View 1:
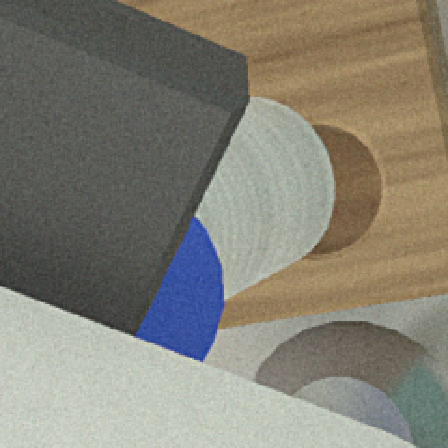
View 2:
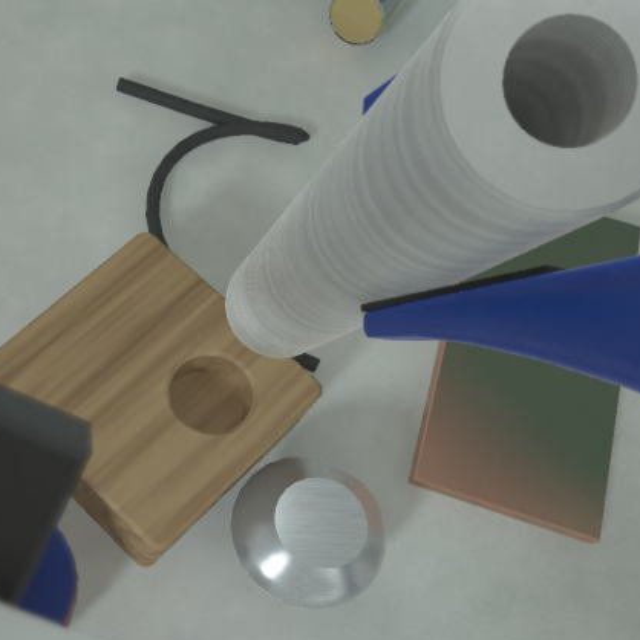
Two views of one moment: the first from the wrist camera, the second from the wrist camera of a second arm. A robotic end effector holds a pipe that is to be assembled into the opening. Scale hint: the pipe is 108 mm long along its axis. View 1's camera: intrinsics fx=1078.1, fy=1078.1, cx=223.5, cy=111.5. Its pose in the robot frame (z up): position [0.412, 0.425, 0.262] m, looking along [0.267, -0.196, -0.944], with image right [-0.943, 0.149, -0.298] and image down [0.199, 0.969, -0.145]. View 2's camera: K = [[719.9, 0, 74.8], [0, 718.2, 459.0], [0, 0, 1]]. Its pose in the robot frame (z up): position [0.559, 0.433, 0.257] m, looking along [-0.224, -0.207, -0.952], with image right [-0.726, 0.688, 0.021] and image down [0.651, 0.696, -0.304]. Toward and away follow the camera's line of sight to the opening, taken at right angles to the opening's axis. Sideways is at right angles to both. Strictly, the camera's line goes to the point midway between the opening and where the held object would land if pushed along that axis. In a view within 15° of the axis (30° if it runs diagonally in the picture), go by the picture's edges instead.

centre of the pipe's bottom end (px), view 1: [253, 183]
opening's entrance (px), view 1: [315, 188]
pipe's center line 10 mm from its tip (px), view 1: [223, 194]
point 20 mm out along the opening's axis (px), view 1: [293, 180]
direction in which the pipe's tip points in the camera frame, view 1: [0.48, -0.11, 0.87]
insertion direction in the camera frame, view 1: [0.30, 0.14, 0.94]
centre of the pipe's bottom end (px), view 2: [280, 302]
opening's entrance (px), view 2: [211, 391]
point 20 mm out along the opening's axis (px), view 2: [225, 366]
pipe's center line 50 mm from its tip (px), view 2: [355, 245]
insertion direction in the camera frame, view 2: [-0.02, 0.30, 0.95]
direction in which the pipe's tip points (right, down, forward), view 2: [0.01, -0.01, 1.00]
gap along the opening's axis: 60.3 mm
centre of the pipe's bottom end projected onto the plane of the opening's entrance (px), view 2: [227, 395]
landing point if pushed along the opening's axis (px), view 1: [331, 206]

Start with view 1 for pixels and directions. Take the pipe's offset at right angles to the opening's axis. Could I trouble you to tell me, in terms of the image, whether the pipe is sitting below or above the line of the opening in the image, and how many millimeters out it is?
Below, 4.0 mm

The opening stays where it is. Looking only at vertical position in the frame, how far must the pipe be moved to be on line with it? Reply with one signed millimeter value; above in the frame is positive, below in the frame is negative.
+4.0 mm

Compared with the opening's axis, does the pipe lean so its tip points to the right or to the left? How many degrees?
right, 12°

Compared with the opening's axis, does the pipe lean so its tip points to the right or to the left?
right

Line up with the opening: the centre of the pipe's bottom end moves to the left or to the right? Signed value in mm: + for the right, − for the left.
-3.4

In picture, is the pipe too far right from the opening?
Yes

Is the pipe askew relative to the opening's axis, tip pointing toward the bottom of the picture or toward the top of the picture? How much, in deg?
up, 14°

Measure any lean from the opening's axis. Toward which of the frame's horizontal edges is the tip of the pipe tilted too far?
Toward the top edge

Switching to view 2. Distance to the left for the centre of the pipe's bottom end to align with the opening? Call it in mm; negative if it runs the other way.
5.1

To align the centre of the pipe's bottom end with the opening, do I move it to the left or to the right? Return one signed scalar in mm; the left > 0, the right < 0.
5.1
